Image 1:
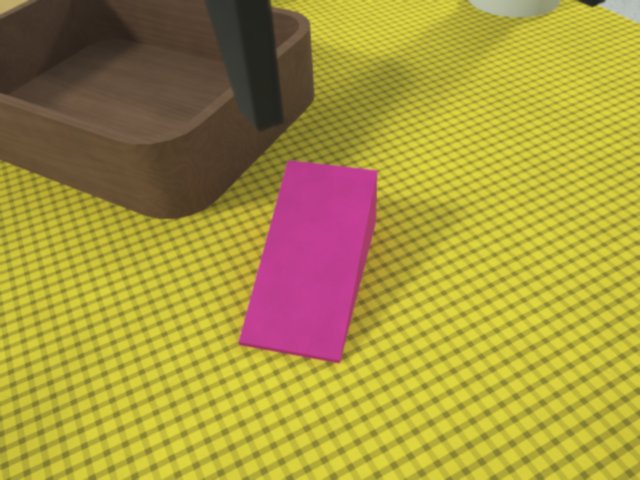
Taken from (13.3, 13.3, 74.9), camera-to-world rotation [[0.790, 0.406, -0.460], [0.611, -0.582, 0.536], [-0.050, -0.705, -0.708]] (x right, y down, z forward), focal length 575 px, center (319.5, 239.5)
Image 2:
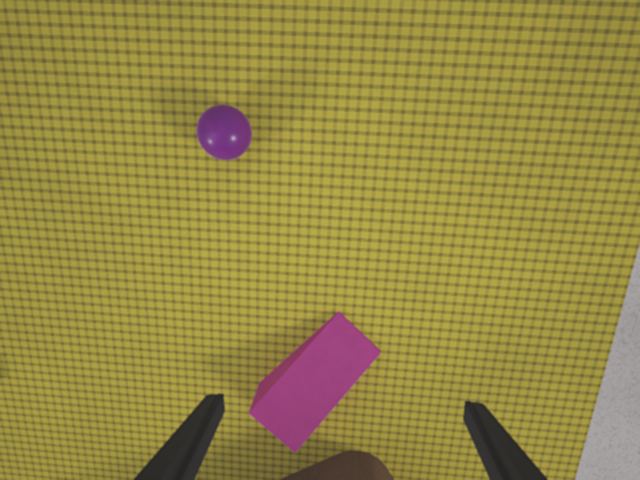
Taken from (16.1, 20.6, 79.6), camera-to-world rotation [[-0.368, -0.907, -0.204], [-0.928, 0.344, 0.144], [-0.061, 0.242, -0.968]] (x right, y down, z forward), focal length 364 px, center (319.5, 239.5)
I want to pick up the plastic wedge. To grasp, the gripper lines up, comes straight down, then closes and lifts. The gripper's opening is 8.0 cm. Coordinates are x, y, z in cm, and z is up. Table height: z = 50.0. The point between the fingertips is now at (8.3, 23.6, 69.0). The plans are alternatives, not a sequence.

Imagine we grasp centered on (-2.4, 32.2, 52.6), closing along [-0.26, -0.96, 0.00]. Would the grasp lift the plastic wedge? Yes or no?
No

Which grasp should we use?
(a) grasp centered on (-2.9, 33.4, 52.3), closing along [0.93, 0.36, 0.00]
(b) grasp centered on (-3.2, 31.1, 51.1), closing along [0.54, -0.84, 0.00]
(a)
